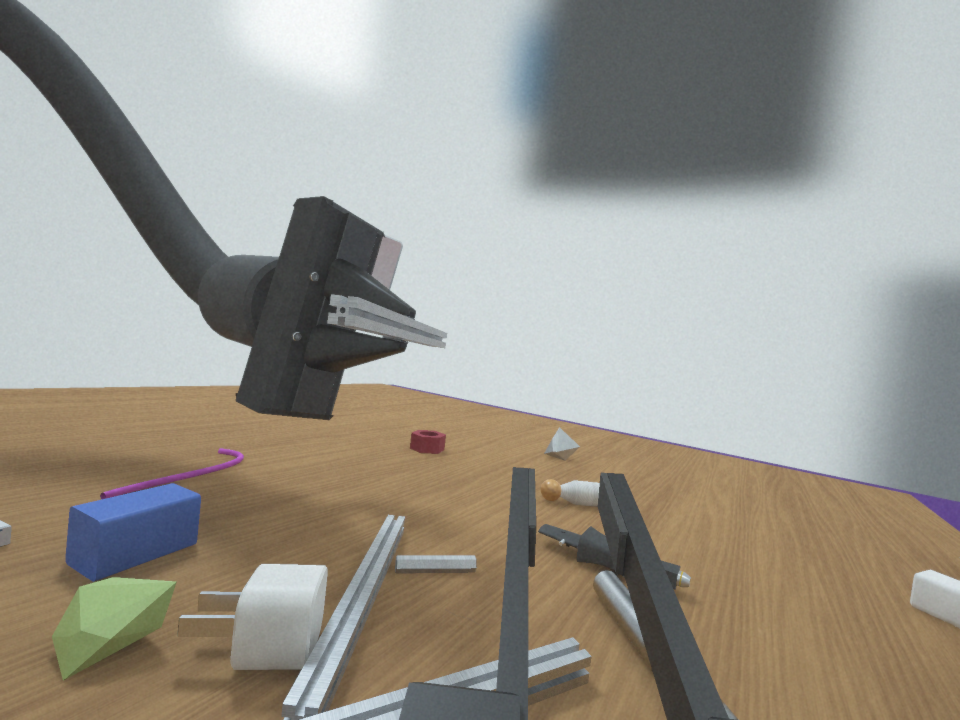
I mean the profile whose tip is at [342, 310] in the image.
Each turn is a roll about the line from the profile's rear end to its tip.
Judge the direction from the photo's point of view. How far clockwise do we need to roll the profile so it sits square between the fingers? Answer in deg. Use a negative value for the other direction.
7
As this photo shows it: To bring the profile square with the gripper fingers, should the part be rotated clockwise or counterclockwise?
Clockwise
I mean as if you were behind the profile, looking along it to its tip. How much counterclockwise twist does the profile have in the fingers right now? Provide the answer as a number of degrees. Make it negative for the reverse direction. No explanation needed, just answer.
-7
